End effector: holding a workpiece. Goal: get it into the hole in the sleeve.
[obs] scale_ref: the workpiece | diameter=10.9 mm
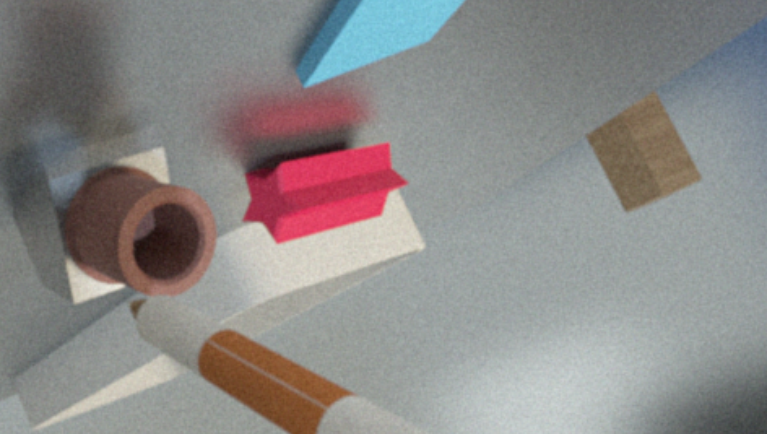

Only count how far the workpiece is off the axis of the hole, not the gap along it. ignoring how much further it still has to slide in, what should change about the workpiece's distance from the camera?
make it farther
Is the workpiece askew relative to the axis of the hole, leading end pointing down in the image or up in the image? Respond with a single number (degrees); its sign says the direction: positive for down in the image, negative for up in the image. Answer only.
-2.1
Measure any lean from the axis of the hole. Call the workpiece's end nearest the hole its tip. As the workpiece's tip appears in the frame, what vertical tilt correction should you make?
Tip tilted down
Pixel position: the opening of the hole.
(168, 243)
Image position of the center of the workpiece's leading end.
(129, 302)
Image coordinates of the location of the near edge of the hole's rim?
(137, 229)
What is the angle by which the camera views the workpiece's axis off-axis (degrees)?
32.3°
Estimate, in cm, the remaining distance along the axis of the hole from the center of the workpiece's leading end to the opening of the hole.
0.16 cm
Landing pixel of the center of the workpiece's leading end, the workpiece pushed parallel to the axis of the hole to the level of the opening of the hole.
(126, 300)
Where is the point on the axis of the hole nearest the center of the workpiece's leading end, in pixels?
(172, 244)
